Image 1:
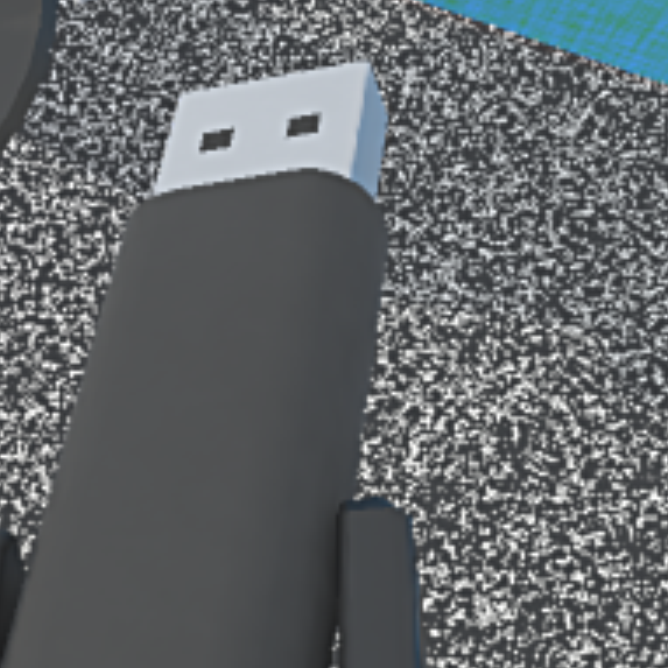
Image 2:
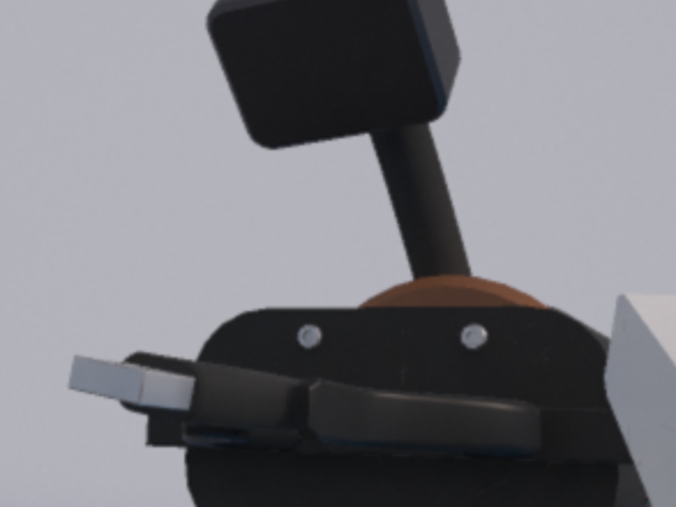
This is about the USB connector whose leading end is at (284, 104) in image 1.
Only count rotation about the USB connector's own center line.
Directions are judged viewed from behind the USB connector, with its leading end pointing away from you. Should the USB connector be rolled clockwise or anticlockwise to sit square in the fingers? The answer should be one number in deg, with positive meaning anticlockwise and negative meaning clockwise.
-10.1
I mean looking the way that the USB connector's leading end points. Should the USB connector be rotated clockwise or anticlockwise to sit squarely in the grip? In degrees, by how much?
Clockwise, 10.1°
